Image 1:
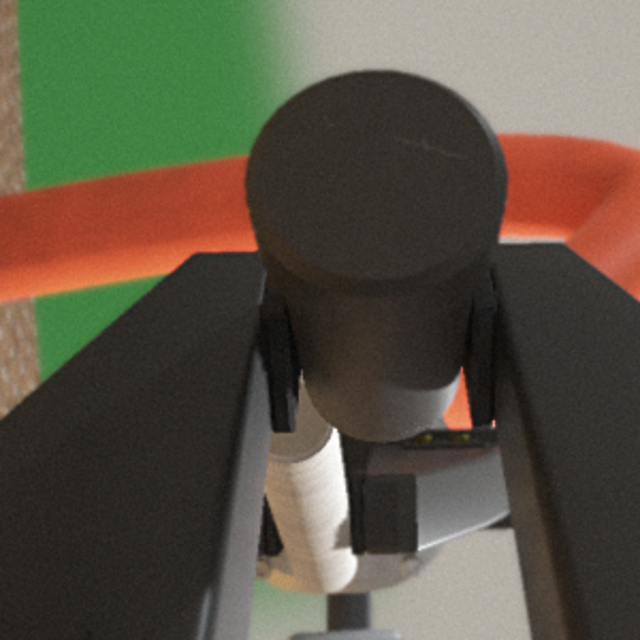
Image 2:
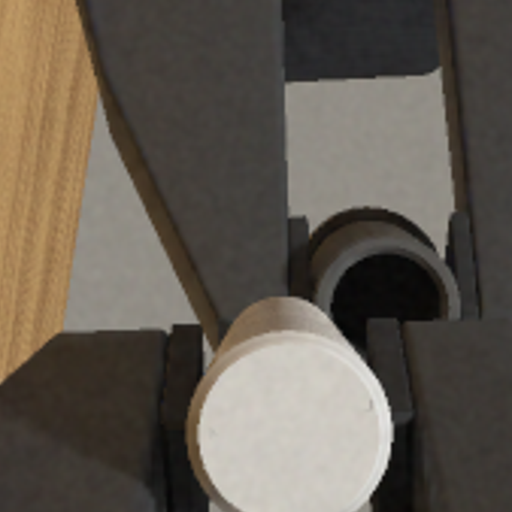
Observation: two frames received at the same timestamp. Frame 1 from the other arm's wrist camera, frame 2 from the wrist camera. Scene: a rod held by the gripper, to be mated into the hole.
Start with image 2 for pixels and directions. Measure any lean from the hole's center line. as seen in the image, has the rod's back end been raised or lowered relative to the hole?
it's been raised.
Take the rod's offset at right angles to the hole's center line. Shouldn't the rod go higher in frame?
Yes
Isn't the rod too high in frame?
No
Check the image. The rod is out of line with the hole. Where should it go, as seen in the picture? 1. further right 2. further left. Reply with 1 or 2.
1
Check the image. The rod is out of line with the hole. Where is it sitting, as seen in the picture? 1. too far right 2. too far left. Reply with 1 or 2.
2
